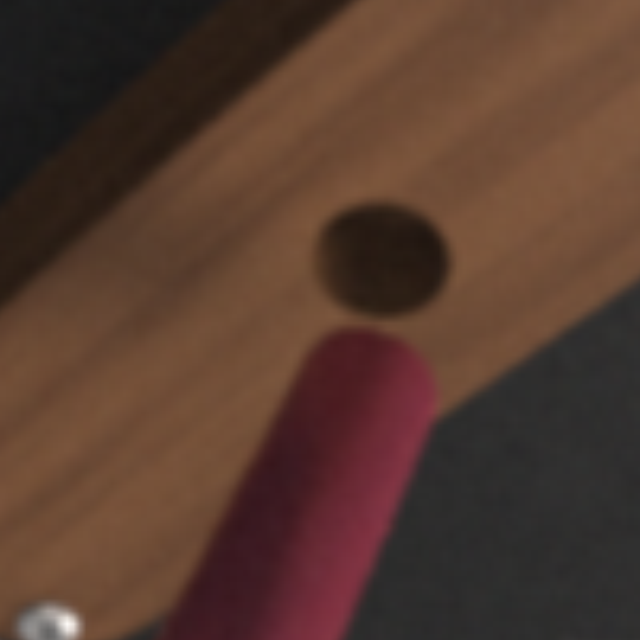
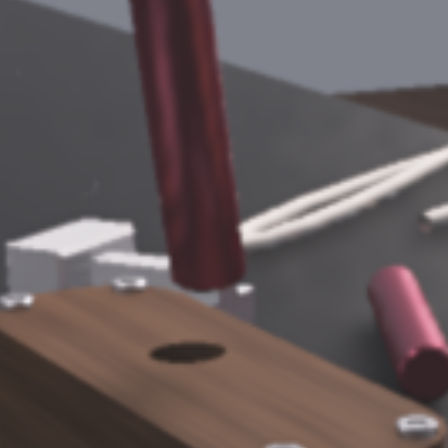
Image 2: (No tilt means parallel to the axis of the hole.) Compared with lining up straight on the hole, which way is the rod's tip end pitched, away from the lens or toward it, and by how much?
Away from the lens, 11.0°
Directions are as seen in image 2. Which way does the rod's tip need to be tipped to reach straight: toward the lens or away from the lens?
Toward the lens, by 11.0°.
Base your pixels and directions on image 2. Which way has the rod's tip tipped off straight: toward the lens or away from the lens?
Away from the lens, by 11.0°.
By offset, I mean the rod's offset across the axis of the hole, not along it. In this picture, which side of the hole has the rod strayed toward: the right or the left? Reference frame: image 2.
It has strayed toward the right.
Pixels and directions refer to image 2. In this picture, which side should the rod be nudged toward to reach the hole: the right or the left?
It should be nudged toward the left.
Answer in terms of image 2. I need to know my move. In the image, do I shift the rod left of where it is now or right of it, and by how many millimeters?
Left of it, 3.1 mm
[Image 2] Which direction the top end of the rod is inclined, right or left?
It is inclined to the left.
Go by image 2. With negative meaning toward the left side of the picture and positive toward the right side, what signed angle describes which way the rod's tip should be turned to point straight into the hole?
-4.6°
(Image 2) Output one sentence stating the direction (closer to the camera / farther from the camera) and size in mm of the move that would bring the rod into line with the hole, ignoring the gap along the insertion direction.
Move it 1.3 mm farther from the camera.
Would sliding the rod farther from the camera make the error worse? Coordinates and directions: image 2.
No
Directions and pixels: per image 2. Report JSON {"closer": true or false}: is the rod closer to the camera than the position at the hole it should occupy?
{"closer": true}
